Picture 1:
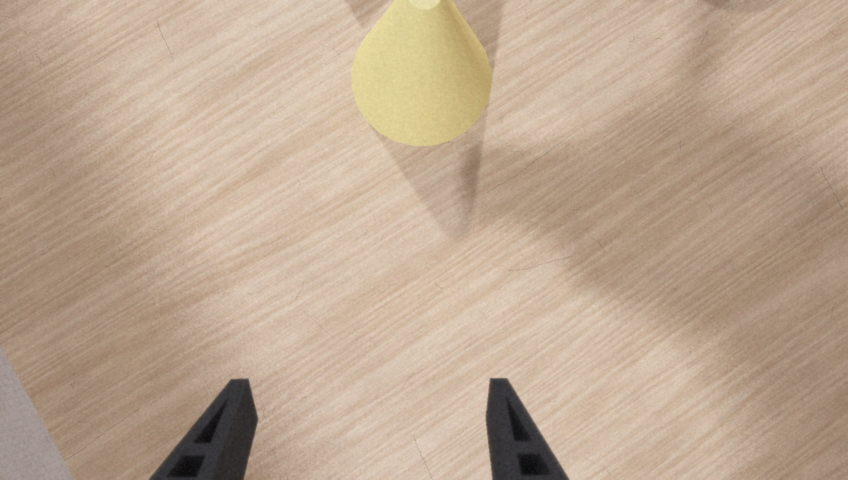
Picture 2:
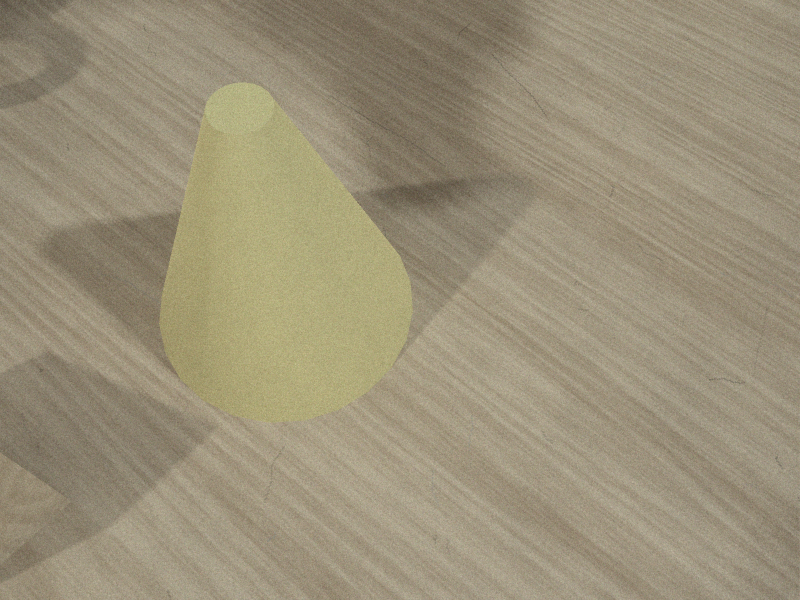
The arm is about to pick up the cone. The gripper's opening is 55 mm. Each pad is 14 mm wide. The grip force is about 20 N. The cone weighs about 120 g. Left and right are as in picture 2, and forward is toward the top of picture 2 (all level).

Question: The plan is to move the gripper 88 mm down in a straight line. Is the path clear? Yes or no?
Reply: Yes
